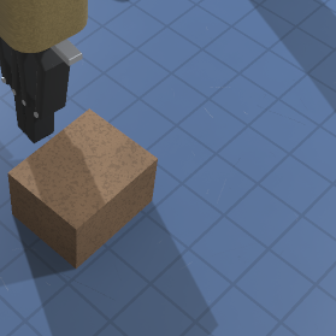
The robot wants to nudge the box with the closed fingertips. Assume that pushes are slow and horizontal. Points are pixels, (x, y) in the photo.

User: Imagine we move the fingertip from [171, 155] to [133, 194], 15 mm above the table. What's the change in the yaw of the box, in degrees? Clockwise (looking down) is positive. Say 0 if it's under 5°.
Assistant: 14
